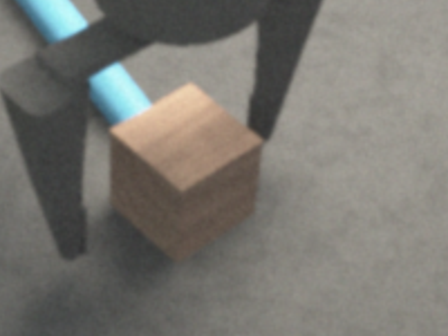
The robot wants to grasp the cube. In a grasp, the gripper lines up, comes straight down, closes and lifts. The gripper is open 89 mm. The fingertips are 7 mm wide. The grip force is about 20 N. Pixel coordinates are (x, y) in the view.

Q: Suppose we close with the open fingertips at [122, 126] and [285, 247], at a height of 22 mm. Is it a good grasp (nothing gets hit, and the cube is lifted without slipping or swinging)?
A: Yes.
